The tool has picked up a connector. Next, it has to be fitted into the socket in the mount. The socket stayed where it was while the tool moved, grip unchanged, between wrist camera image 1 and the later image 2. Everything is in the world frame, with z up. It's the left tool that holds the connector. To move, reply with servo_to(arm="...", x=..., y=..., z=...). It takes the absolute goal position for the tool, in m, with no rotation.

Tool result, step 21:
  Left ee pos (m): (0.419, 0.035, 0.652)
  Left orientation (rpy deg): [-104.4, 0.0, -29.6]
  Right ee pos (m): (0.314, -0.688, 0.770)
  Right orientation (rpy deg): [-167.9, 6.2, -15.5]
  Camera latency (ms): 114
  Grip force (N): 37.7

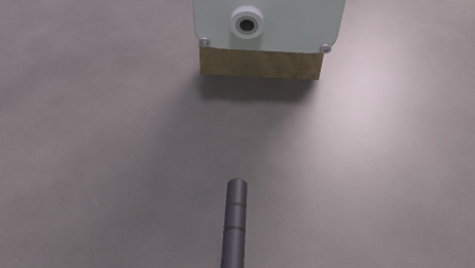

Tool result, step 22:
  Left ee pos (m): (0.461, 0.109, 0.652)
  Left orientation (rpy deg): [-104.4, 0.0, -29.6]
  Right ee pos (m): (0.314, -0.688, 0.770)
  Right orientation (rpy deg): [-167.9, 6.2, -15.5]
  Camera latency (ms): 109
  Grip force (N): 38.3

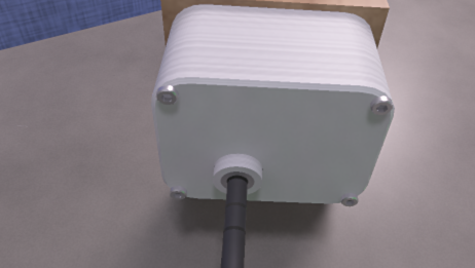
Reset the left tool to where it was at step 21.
servo_to(arm="left", x=0.419, y=0.035, z=0.652)
